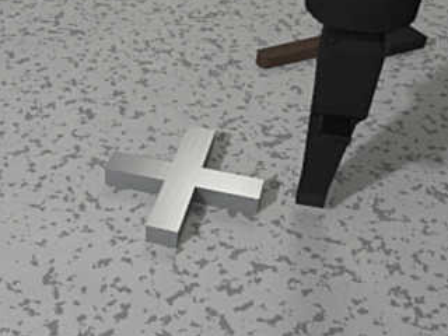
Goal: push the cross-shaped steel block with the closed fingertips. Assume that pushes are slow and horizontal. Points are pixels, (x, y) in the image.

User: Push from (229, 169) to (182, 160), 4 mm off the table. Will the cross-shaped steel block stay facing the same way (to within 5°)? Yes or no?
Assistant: No
